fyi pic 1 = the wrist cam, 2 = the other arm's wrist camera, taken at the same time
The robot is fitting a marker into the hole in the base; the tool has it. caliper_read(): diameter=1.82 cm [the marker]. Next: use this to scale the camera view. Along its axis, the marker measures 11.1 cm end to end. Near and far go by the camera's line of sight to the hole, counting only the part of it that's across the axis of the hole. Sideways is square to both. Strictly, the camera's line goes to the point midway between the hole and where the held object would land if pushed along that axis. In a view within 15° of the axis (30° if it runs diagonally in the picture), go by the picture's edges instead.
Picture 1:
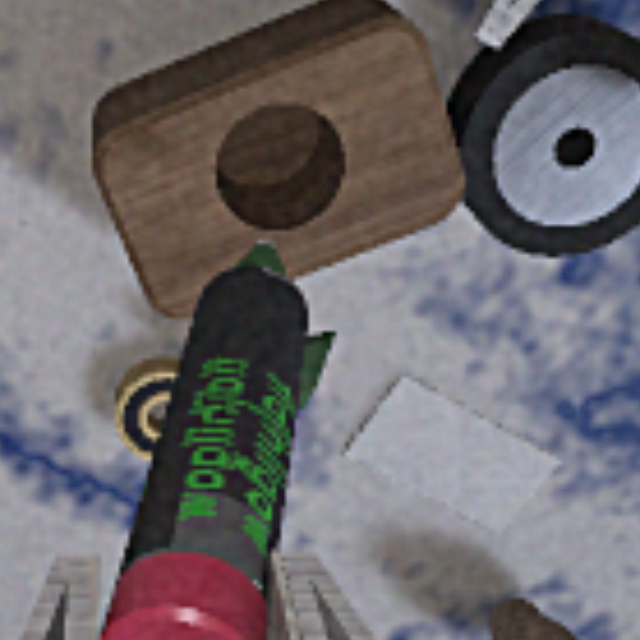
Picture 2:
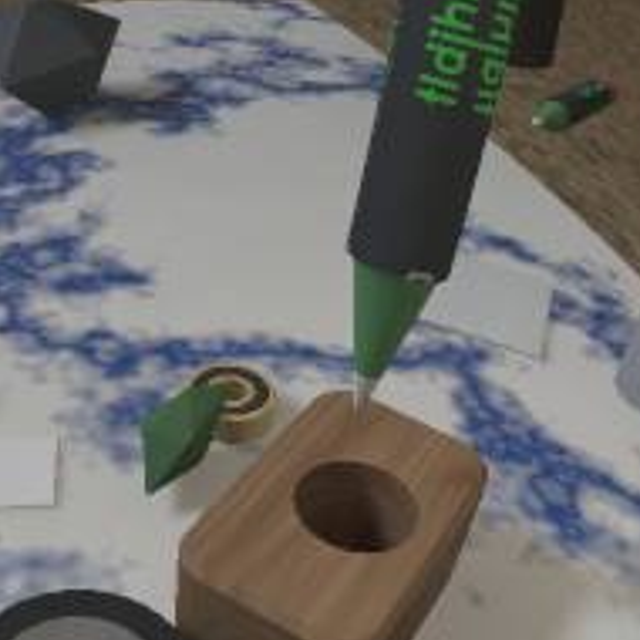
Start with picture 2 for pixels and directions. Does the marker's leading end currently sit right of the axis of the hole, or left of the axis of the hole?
left
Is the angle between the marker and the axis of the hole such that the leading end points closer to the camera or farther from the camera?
closer
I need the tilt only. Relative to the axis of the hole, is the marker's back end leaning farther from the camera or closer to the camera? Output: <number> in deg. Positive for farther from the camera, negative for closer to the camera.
13
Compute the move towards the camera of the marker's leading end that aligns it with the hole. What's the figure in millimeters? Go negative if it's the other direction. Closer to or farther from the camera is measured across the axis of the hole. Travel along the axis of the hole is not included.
8
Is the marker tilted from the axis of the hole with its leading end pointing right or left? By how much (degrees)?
4° left
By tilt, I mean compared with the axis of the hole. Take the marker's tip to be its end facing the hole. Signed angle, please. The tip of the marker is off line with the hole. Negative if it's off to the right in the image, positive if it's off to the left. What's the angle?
4°
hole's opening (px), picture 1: (280, 168)
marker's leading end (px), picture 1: (267, 241)
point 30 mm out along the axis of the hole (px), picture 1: (304, 220)
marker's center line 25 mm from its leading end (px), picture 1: (254, 306)
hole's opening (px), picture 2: (356, 504)
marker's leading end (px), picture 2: (358, 406)
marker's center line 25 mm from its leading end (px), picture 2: (392, 281)
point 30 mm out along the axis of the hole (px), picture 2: (386, 379)
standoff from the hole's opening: 16 mm
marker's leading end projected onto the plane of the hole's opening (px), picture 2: (344, 471)
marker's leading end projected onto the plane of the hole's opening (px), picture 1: (256, 211)
